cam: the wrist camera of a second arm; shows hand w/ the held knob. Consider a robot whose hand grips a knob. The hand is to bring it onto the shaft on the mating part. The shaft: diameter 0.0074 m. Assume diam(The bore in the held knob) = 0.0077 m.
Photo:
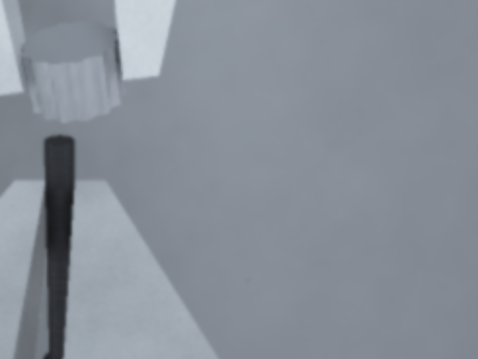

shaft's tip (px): (59, 138)
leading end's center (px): (78, 96)
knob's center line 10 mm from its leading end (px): (71, 57)
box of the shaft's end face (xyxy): [45, 135, 72, 142]
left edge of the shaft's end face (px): (45, 138)
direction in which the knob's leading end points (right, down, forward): [0.12, 0.82, 0.56]
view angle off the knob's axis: 61.2°
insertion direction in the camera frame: [0.00, 0.96, 0.28]
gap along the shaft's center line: 10.1 mm
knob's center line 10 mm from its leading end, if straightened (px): (77, 53)
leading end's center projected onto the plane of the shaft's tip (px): (78, 139)
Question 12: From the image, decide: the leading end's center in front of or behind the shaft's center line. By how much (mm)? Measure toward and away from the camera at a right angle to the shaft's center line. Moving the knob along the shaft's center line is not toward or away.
0.7 mm in front
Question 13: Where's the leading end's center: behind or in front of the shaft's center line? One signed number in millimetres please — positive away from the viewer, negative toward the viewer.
-0.7
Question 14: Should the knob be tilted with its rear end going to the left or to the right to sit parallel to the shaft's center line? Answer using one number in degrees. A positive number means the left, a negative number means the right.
-7.8
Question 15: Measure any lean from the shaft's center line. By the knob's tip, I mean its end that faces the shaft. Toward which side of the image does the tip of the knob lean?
Right
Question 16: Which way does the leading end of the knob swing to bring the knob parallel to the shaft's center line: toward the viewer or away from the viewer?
toward
